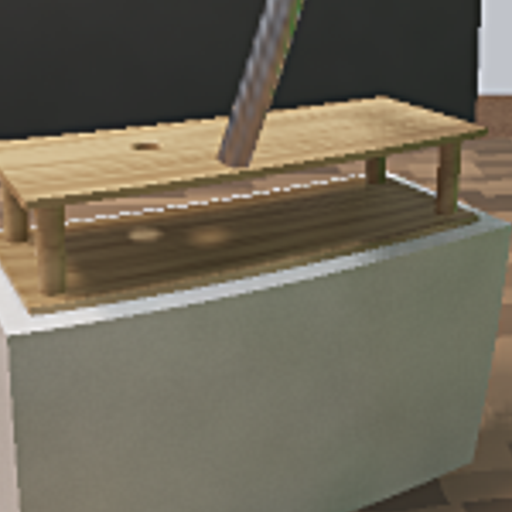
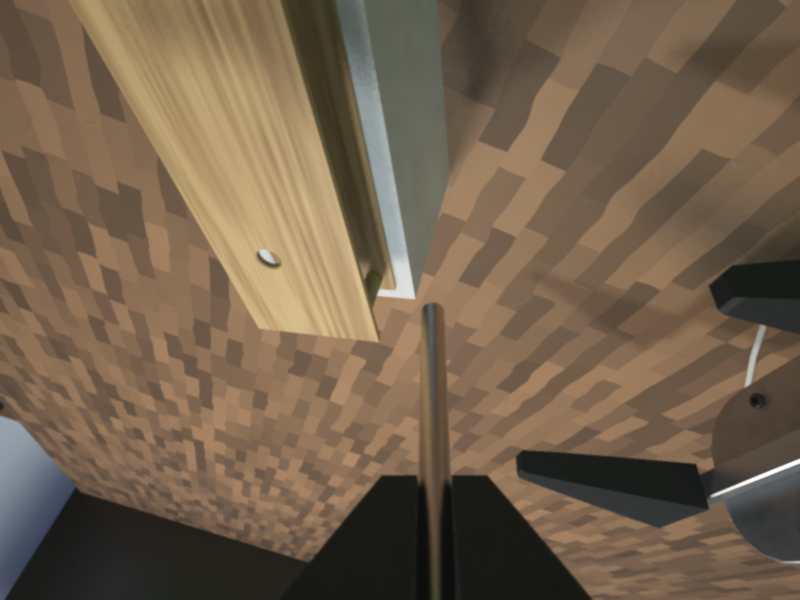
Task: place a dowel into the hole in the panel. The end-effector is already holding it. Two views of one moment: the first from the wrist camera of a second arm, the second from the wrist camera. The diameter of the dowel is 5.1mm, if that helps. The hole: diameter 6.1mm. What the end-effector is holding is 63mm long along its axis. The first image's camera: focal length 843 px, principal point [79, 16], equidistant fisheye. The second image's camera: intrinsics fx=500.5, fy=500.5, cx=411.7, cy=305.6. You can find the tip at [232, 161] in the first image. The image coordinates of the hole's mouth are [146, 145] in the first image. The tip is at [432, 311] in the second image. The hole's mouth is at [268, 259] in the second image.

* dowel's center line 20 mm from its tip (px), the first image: [274, 34]
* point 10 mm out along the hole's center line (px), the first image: [146, 95]
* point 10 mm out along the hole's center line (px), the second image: [251, 290]
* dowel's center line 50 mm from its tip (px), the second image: [435, 533]
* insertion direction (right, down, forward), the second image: [0.22, -0.76, 0.61]
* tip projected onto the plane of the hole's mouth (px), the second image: [439, 283]
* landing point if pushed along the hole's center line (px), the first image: [231, 215]
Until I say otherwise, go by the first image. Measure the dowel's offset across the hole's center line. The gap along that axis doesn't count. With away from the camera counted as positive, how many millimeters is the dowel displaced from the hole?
-39.7 mm
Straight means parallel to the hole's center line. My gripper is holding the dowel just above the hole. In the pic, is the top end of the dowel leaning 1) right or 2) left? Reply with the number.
1
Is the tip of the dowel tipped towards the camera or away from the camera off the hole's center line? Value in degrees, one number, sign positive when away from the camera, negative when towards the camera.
6
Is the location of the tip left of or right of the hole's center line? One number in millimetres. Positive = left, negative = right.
-14.5
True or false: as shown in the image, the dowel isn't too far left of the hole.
True
